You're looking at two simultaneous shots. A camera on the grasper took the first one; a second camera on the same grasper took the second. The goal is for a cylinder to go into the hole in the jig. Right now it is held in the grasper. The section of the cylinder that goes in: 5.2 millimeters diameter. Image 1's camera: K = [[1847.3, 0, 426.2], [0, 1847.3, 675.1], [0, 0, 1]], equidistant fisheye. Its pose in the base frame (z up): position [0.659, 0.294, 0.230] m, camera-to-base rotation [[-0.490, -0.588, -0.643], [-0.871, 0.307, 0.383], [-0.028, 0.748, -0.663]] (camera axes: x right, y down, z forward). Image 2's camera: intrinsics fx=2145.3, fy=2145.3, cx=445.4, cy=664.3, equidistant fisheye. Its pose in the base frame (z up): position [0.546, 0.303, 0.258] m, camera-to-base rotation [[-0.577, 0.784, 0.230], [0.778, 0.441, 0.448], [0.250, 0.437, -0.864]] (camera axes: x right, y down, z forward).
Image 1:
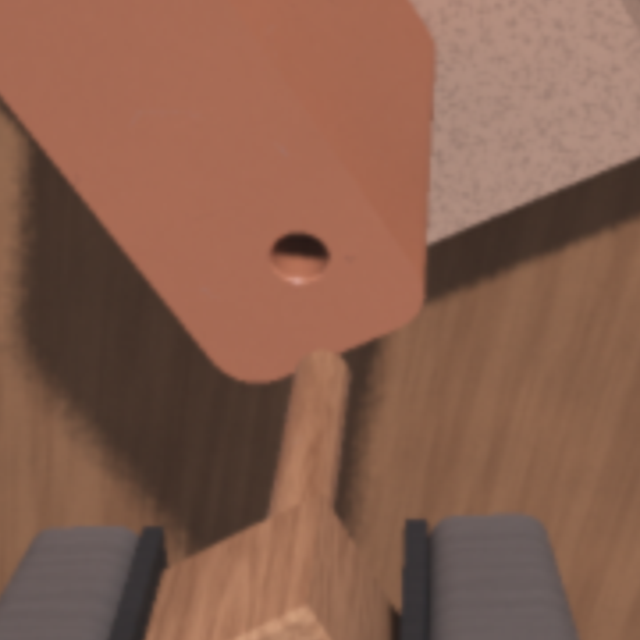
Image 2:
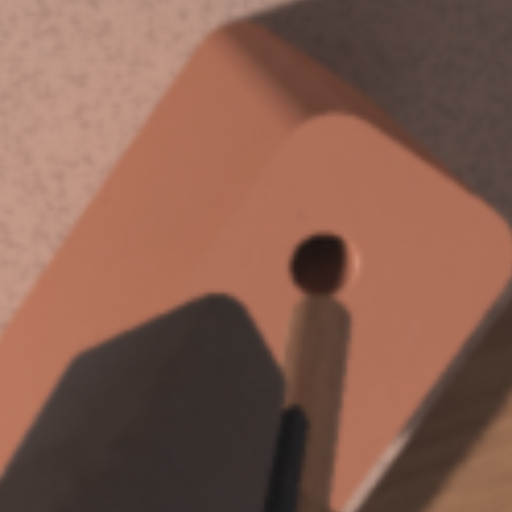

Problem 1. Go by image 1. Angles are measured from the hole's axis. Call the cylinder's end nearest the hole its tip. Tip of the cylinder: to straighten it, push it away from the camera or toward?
Toward
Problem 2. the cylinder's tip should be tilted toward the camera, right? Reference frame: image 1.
yes
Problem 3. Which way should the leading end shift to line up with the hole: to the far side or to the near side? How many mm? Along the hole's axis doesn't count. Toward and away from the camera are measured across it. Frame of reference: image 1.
4 mm to the far side
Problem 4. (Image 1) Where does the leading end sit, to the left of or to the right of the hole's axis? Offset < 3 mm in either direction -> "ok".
right
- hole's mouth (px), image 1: [299, 257]
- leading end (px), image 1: [322, 376]
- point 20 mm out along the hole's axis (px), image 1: [283, 377]
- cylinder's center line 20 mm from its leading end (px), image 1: [307, 469]
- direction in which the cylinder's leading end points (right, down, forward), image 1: [0.01, -0.54, 0.84]
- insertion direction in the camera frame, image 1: [0.03, -0.75, 0.66]
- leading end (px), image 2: [320, 323]
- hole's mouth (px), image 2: [324, 265]
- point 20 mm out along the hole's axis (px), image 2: [371, 329]
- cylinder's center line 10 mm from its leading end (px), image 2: [311, 375]
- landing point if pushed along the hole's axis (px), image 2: [267, 245]
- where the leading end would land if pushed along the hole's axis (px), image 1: [338, 228]
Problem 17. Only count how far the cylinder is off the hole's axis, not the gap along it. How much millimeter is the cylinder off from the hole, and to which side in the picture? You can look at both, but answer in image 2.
5 mm to the left
